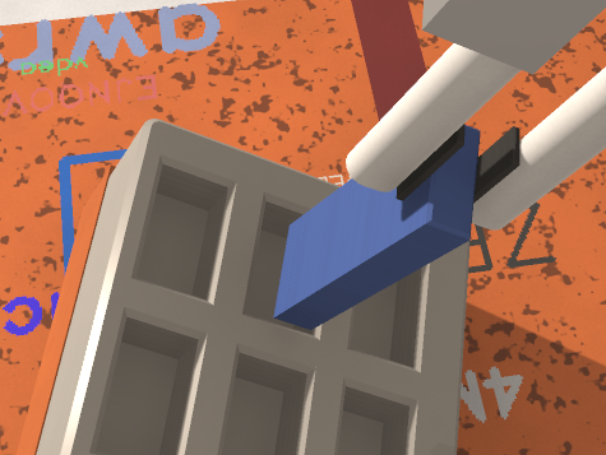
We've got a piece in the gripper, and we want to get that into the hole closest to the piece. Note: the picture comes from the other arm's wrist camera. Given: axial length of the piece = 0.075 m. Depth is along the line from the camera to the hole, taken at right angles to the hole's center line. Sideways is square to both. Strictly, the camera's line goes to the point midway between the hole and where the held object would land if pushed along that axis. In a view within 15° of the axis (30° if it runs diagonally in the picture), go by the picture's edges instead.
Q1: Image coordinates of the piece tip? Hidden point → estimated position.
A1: [298, 277]
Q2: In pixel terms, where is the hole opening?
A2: [291, 264]
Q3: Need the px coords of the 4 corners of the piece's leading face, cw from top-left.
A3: [290, 230], [321, 240], [307, 327], [275, 316]
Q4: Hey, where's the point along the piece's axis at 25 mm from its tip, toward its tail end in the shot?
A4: [343, 248]
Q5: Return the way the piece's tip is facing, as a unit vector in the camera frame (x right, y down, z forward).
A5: [-0.45, 0.35, 0.82]
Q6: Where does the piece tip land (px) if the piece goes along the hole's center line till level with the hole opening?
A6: [293, 283]
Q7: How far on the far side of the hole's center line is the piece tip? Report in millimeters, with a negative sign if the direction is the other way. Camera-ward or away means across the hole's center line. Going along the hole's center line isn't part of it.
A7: -4
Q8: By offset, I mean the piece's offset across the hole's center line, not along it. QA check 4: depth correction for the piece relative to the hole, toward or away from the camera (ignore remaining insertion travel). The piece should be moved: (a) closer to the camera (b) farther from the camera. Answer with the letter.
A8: b
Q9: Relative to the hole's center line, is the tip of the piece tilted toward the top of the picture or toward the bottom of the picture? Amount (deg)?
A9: 5.1° up
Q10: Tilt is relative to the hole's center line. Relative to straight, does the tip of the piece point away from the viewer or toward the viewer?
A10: away
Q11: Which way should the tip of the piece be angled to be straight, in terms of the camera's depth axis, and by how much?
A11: Toward the camera, 3.8°
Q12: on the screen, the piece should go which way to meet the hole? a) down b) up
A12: b
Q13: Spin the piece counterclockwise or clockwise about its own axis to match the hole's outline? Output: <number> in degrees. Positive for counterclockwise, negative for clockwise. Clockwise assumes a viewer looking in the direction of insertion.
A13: -1.6
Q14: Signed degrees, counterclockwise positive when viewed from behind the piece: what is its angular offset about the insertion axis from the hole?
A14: +1.6
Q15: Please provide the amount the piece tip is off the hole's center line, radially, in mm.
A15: 5
